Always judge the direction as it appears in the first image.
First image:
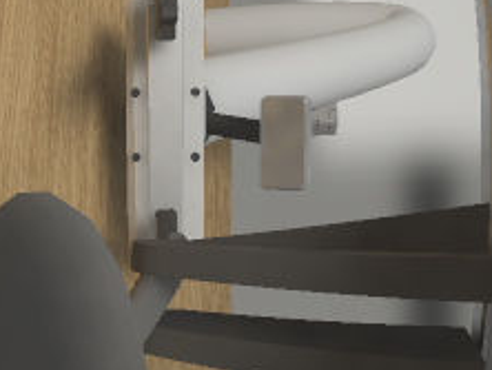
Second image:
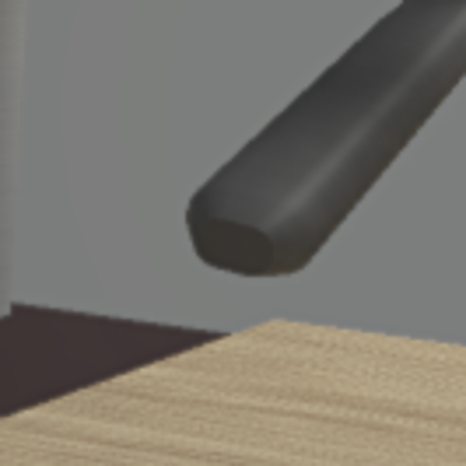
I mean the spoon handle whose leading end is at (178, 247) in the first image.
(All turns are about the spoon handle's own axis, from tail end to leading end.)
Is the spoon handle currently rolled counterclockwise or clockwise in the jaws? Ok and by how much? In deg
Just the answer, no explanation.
Counterclockwise, 13°

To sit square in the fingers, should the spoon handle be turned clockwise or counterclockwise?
Clockwise

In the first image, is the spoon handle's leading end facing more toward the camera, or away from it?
Away
